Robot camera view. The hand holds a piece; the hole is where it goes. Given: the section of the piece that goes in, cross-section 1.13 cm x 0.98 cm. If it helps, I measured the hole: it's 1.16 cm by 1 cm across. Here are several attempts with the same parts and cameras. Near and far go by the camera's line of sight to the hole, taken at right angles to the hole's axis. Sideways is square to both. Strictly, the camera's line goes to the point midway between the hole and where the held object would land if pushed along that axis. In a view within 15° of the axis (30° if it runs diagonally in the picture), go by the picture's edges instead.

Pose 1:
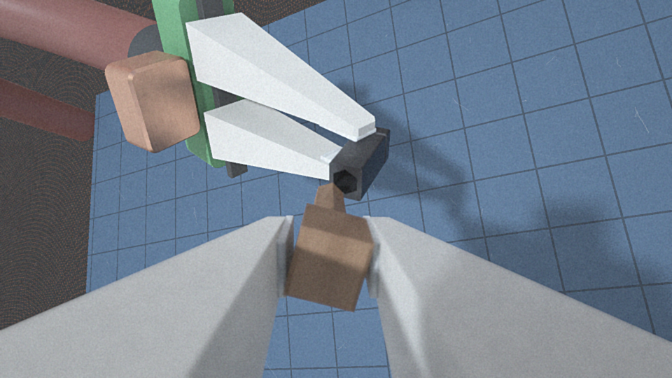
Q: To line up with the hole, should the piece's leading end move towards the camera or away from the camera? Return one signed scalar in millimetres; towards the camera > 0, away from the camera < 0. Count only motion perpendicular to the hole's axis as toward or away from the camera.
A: 4
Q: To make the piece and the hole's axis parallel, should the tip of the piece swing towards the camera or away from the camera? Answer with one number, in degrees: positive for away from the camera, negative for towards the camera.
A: -32
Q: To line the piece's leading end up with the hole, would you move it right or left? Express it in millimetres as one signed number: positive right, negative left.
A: 2
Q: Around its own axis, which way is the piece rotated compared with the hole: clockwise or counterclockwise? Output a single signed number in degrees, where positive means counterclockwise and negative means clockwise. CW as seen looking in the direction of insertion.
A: -11
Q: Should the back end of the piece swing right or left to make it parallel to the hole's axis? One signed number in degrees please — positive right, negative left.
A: -8

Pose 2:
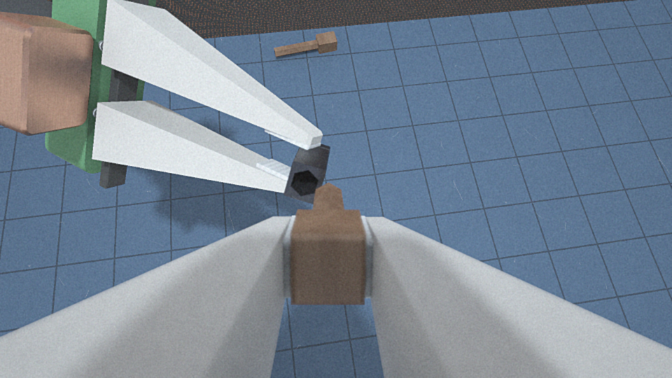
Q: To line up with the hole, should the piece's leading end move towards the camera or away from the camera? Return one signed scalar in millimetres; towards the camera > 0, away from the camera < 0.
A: 1
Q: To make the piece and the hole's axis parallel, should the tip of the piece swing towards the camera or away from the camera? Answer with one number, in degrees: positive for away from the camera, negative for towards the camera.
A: -10
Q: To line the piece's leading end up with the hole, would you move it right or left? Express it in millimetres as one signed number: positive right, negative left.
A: -10
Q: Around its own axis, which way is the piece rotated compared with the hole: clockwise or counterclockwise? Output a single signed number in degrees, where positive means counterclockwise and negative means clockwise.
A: 17
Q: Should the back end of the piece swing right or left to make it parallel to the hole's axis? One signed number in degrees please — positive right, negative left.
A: -1

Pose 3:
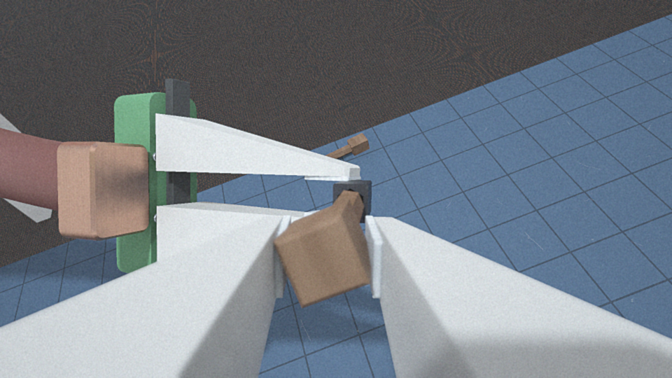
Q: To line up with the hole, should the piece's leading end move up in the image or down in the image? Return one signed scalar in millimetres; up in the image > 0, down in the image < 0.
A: 0
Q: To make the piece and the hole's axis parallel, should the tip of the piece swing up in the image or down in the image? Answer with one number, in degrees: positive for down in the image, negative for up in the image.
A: 4
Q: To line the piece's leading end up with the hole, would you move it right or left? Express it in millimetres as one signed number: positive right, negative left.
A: 0
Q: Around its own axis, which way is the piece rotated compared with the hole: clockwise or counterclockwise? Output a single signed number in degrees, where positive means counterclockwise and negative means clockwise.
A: 23
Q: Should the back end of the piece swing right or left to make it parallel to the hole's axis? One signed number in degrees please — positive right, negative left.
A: -1

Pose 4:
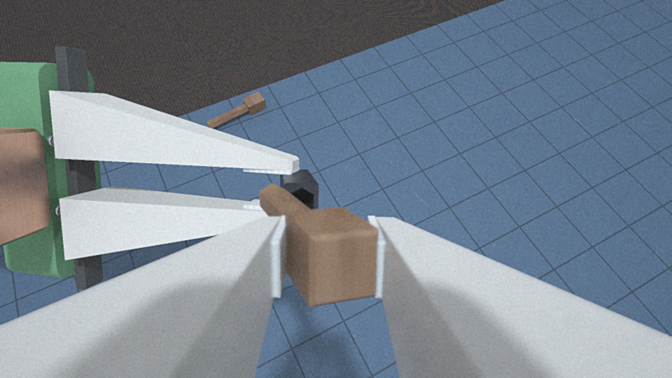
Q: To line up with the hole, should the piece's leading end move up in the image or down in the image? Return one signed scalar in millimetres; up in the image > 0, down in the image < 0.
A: -4
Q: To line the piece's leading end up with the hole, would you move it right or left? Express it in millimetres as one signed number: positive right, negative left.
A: 11
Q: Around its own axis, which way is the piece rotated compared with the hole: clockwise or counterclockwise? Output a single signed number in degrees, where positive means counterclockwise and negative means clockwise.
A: 1
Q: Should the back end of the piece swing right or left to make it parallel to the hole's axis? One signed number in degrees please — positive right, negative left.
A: -11

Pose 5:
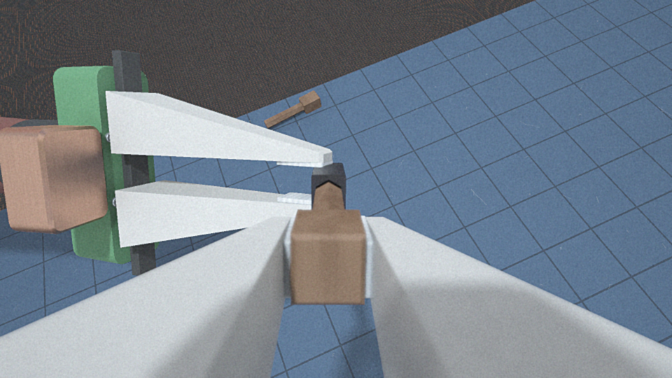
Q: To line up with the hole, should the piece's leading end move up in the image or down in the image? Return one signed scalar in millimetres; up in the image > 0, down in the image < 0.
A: 0
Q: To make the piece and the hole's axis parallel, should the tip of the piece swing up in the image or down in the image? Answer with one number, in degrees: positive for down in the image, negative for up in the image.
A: 0
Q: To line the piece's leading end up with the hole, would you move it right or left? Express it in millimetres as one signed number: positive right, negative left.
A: 0
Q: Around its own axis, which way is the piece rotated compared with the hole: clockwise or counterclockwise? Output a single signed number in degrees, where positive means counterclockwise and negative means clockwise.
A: 0
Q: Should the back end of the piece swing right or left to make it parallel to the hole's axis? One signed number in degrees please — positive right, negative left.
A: 0

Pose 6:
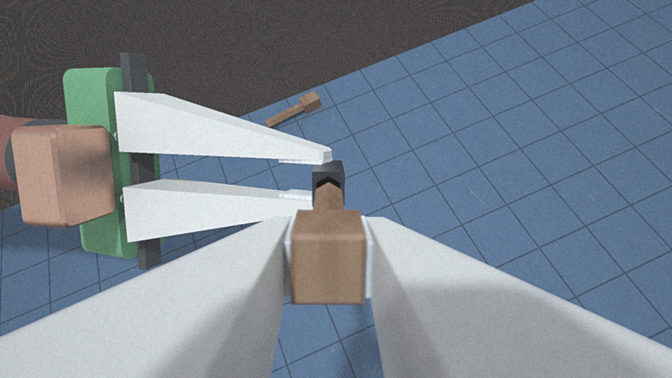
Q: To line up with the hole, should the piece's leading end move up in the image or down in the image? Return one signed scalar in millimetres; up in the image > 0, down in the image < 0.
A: 0
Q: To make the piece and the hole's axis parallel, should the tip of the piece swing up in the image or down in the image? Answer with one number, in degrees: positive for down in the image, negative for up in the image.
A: 0
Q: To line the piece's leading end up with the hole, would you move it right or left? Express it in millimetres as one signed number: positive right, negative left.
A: 0
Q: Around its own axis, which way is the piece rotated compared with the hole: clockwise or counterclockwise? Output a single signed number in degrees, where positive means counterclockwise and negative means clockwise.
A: 0
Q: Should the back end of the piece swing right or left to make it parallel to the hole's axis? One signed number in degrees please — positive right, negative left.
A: 0

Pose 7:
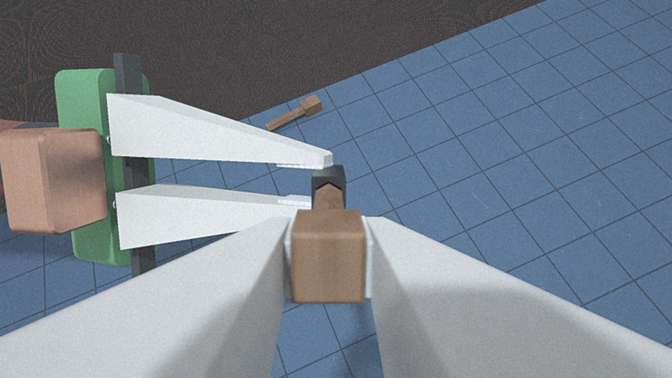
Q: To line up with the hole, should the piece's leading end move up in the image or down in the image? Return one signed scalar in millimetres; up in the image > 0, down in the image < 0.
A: 0
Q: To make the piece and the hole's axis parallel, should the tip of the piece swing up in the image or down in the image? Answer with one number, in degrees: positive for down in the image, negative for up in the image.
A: 0
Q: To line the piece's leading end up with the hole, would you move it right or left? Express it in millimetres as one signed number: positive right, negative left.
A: 0
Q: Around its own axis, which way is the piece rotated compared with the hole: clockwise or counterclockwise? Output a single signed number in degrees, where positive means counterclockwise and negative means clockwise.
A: 0
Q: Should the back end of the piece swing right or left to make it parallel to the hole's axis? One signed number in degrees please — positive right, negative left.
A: 0

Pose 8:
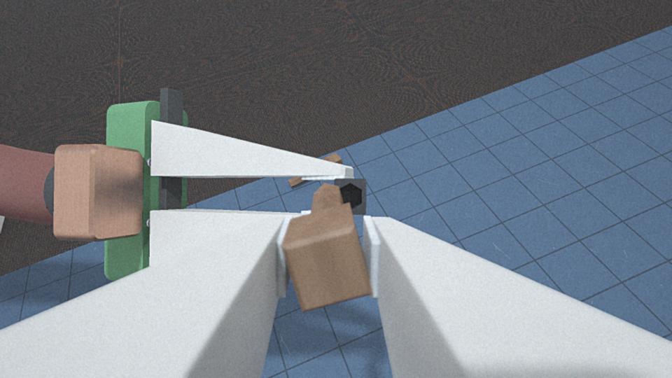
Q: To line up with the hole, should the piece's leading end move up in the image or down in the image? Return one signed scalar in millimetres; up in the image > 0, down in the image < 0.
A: 0
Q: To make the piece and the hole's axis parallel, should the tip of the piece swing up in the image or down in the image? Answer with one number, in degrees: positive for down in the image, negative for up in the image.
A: 12
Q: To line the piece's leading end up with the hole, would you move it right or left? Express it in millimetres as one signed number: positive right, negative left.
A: 8
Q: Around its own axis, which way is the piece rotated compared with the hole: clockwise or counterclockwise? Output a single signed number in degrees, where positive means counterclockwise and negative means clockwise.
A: 16
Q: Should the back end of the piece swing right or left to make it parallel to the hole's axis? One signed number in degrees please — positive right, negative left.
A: -3
